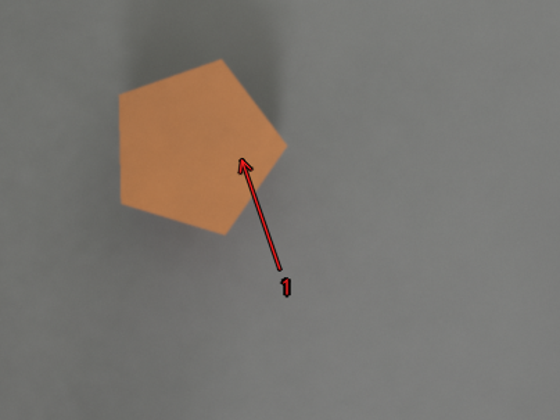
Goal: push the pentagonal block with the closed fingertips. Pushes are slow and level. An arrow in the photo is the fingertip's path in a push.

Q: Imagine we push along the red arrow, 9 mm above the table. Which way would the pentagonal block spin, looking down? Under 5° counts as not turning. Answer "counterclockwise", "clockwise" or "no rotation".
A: counterclockwise
